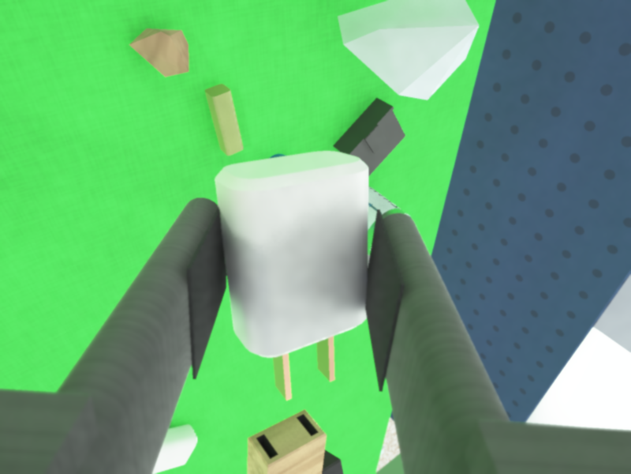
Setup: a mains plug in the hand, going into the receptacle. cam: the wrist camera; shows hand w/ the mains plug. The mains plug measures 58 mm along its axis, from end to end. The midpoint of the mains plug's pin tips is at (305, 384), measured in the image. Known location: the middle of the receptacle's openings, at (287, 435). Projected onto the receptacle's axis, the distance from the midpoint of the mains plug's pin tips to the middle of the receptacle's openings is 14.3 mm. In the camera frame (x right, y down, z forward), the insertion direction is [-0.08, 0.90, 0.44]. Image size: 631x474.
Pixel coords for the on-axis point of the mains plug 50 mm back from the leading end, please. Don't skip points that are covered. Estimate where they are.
(294, 199)
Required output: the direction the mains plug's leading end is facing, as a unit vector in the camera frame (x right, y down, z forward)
[0.04, 0.93, 0.37]
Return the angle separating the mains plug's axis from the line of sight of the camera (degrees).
49.8°
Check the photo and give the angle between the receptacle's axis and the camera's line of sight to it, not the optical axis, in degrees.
39.7°
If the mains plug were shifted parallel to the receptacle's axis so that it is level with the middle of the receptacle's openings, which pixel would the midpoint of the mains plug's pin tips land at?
(301, 423)
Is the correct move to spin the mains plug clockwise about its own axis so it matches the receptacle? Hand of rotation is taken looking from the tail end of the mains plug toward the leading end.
No
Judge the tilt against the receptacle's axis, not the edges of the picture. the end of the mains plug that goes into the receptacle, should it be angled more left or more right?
left
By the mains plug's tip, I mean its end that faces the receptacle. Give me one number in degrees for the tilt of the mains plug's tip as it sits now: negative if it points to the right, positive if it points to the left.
-6.8°
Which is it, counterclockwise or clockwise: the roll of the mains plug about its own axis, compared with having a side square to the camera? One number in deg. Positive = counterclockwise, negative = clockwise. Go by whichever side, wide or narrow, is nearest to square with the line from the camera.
26.8
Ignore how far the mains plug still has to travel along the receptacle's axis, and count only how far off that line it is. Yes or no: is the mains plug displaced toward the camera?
No
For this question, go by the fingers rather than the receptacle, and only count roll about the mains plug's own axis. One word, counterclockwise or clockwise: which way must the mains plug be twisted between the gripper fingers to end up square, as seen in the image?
clockwise
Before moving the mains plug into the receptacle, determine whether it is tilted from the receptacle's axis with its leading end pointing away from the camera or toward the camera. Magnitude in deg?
Toward, 4.0°
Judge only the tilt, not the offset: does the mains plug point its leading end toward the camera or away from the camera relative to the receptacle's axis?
Toward
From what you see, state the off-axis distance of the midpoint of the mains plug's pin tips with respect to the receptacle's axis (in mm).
5.5 mm
